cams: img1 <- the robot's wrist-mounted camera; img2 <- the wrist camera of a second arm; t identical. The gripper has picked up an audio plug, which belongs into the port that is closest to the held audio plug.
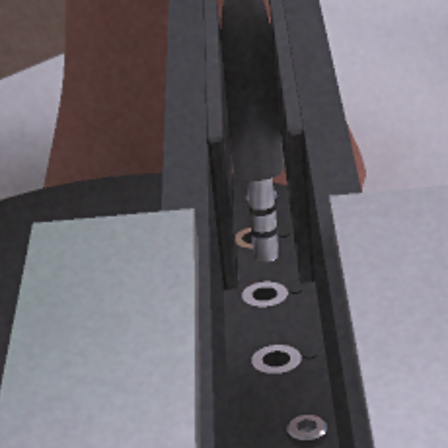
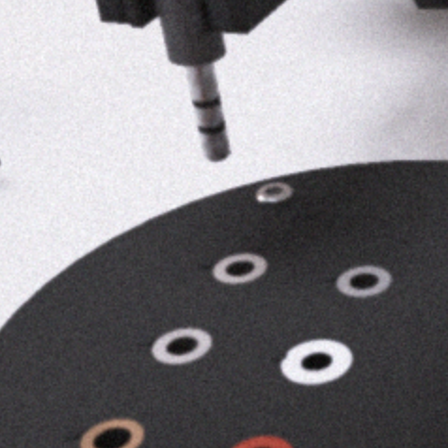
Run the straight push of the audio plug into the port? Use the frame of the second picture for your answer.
Yes. It's lined up and straight, so slide it straight in.
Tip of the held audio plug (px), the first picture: (266, 258)
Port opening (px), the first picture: (276, 359)
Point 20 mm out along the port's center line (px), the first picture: (265, 239)
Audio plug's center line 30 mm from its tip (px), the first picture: (248, 58)
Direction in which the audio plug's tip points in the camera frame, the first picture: [0.11, 0.87, 0.48]
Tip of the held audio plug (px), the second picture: (218, 157)
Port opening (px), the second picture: (240, 268)
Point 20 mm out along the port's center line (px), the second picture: (213, 136)
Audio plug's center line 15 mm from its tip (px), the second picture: (195, 47)
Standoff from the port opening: 16.9 mm
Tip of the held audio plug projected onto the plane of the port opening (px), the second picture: (240, 268)
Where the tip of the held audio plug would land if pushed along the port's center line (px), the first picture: (276, 359)

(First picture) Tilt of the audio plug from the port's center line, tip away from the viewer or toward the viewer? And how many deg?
0°
